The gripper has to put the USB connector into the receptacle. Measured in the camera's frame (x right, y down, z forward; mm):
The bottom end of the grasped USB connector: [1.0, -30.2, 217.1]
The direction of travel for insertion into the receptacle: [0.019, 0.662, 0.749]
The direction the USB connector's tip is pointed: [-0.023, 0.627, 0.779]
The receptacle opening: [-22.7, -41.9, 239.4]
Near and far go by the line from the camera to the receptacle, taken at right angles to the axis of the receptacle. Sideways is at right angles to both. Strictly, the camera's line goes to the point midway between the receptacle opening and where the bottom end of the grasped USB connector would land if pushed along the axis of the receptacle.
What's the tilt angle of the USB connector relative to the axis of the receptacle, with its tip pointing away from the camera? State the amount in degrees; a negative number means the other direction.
3

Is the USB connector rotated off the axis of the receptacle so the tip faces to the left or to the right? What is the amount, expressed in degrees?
Left, 2 degrees

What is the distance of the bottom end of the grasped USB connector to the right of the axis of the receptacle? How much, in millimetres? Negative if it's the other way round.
22.0

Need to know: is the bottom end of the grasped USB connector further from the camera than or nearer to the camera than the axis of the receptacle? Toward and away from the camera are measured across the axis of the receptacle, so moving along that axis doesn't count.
Nearer
